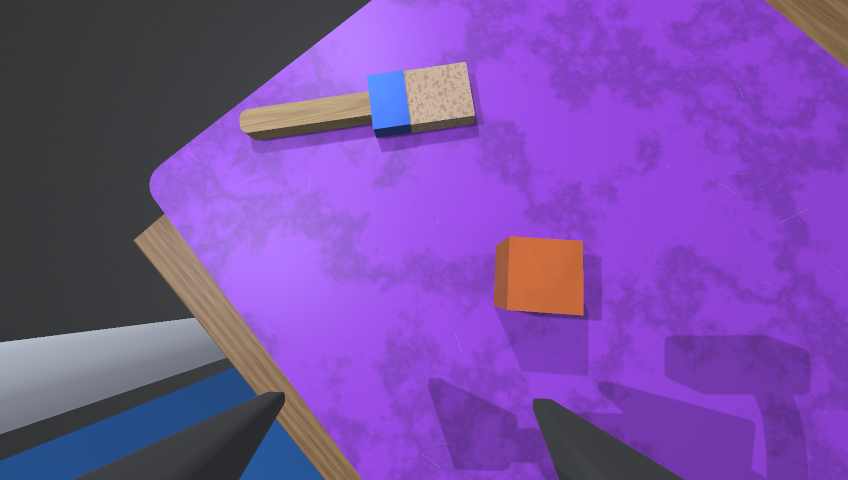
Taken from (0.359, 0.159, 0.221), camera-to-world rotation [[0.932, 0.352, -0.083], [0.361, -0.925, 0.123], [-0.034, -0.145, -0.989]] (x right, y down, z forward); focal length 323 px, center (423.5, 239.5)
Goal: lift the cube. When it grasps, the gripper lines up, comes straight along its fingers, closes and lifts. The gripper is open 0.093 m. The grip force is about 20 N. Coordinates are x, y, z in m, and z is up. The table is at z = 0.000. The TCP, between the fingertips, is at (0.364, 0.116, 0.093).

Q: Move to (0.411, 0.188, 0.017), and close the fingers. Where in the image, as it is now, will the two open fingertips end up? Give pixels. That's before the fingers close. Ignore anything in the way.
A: (455, 274) and (607, 275)

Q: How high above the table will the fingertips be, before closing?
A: 0.017 m

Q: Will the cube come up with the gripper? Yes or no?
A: Yes

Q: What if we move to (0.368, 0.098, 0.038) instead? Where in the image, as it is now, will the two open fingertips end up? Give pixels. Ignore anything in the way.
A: (323, 400) and (497, 404)

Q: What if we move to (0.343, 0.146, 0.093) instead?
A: (267, 303) and (504, 307)

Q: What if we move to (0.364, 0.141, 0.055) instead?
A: (339, 324) and (525, 327)

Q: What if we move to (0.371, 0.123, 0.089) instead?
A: (314, 384) and (554, 390)

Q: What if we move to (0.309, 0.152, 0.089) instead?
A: (206, 258) and (428, 260)

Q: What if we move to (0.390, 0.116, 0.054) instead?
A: (368, 391) and (560, 396)

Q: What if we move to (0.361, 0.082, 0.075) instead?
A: (265, 459) and (486, 467)

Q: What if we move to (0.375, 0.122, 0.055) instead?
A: (343, 369) and (534, 374)
